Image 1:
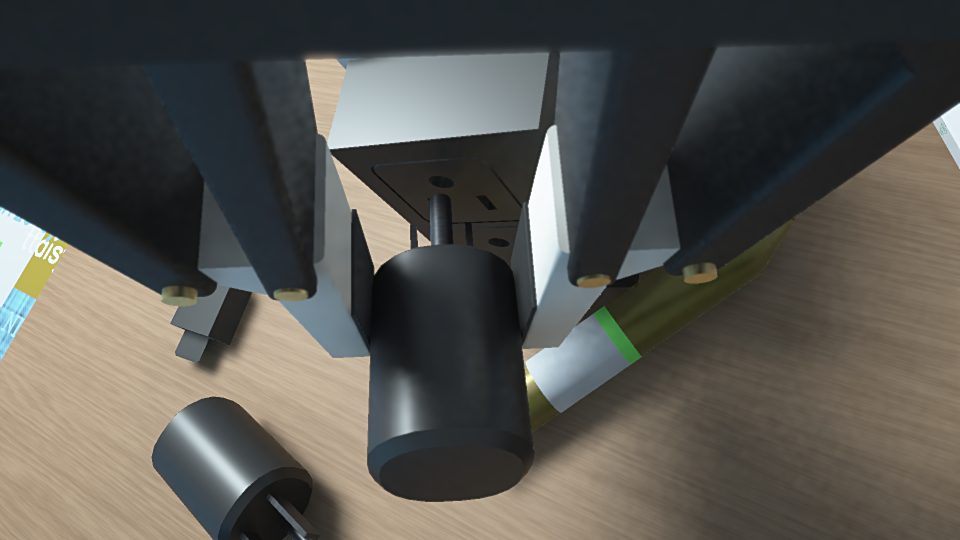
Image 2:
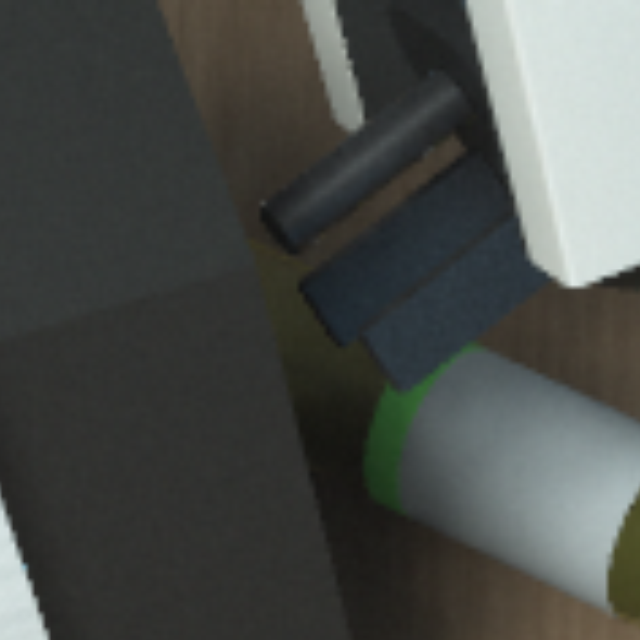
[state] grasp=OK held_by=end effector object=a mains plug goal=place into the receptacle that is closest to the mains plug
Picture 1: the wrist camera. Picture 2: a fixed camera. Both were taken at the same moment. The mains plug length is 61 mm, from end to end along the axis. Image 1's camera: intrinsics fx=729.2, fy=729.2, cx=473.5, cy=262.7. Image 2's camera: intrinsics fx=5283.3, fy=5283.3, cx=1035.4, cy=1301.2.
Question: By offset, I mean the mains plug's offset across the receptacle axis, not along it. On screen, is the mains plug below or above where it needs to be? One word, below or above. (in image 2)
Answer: below
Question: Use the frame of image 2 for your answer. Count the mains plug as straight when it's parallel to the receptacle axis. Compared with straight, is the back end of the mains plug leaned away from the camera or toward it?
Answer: Away from the camera
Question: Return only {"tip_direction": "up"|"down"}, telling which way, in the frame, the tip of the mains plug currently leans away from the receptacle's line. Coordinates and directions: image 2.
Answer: {"tip_direction": "down"}
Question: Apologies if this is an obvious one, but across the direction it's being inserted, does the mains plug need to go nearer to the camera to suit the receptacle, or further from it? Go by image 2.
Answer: further
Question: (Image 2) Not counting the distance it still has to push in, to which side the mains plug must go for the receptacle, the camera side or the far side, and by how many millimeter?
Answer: To the far side, 1.1 mm.
